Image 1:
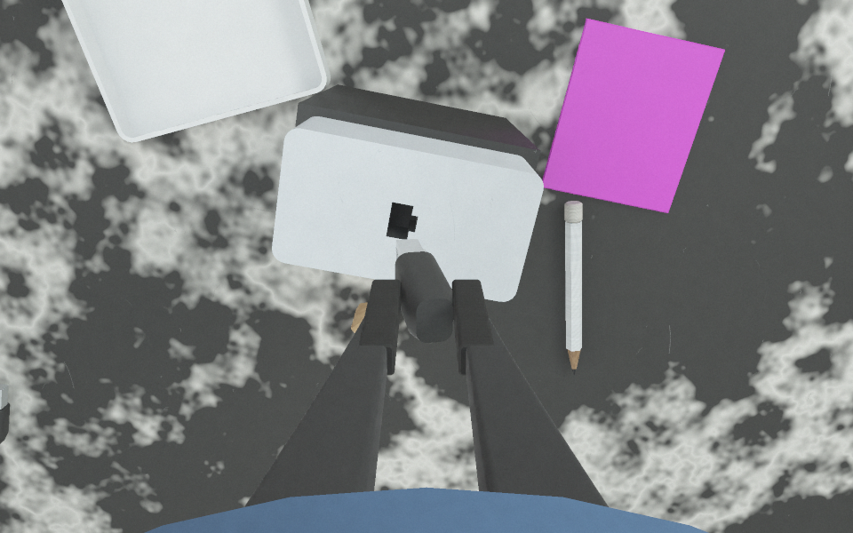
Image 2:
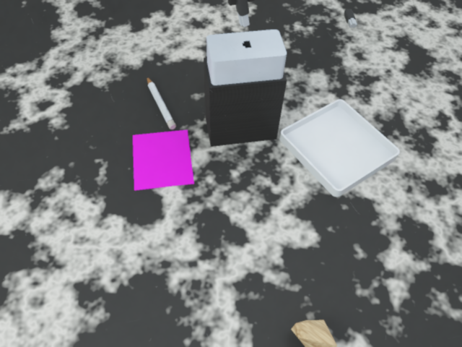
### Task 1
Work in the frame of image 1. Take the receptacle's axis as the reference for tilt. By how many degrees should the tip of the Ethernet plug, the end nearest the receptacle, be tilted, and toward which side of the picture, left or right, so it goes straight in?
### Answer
11° to the right

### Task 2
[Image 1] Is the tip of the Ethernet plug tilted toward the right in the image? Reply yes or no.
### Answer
no

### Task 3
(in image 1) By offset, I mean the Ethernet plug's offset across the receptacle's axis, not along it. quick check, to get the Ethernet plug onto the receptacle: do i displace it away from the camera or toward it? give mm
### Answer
toward the camera, 3 mm

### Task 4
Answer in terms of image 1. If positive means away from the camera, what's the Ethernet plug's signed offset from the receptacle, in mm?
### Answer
+3 mm

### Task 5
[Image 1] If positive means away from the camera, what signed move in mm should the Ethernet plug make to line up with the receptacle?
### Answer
-3 mm

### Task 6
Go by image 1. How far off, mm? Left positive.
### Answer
-4 mm

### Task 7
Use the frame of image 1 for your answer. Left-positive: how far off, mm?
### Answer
-4 mm

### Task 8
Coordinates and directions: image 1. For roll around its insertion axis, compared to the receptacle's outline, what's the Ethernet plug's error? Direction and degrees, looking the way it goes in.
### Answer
Counterclockwise 11°
